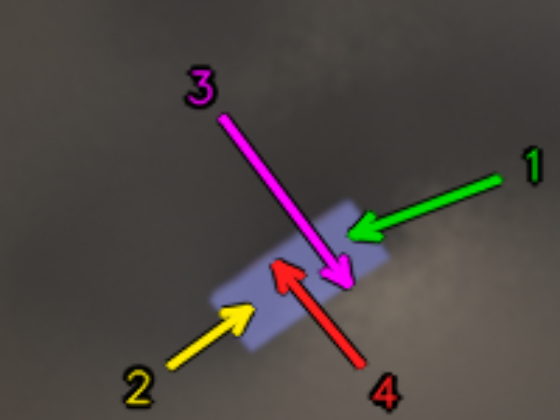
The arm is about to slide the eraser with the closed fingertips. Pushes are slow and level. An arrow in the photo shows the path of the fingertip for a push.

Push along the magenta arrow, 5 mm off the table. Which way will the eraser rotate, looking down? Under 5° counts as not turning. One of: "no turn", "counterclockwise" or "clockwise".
clockwise
